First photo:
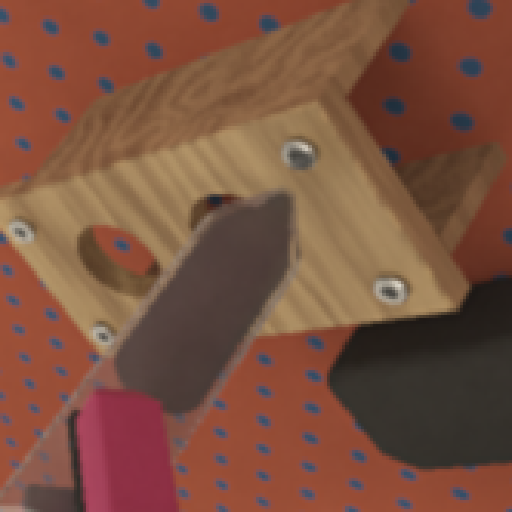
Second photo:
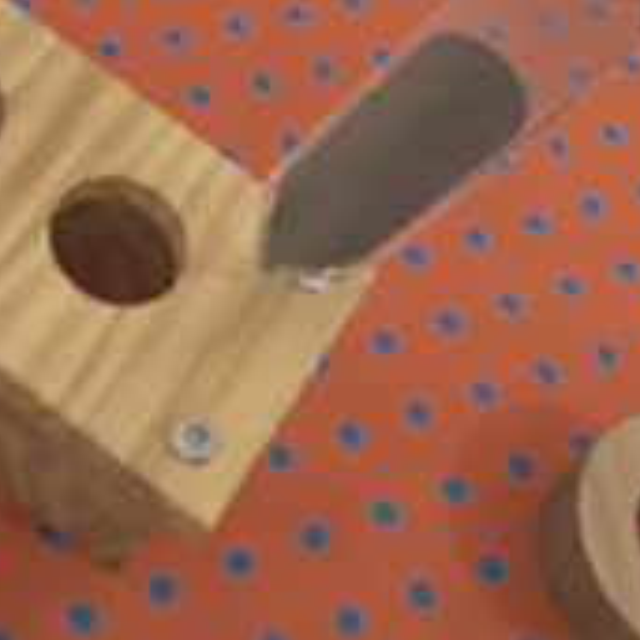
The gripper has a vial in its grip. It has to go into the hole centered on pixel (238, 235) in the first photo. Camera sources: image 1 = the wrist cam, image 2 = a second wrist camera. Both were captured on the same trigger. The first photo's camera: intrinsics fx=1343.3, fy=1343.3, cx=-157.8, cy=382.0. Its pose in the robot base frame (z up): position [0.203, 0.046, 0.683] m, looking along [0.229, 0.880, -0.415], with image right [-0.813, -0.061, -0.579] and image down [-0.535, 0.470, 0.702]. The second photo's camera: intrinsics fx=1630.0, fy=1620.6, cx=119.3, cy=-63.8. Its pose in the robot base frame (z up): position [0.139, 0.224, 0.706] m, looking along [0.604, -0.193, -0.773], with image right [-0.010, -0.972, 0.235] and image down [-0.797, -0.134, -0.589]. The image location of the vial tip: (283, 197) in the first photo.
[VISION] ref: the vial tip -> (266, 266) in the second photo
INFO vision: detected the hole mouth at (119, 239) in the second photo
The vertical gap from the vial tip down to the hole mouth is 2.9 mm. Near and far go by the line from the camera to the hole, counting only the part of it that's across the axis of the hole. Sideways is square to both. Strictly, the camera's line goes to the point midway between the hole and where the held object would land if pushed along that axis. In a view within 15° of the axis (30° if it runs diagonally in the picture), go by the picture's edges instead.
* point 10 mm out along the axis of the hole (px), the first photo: (202, 286)
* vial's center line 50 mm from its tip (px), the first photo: (97, 464)
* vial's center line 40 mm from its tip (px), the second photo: (504, 59)
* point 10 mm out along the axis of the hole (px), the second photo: (144, 191)
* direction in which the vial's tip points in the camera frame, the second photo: [-0.40, 0.55, 0.73]
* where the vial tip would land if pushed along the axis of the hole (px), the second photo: (257, 279)
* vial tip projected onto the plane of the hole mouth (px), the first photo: (294, 182)
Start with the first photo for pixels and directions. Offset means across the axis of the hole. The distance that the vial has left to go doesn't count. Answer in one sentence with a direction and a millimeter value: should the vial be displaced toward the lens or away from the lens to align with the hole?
It should be displaced 14 mm away from the lens.
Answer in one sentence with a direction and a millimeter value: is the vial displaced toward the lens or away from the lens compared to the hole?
It is displaced 14 mm toward the lens.
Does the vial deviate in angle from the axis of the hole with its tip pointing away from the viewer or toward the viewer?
away
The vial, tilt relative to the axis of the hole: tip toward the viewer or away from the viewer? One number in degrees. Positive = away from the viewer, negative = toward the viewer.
10
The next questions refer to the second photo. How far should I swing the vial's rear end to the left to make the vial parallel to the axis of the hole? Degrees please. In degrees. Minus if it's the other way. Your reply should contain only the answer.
9
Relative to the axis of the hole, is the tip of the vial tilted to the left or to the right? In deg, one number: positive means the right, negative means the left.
-9
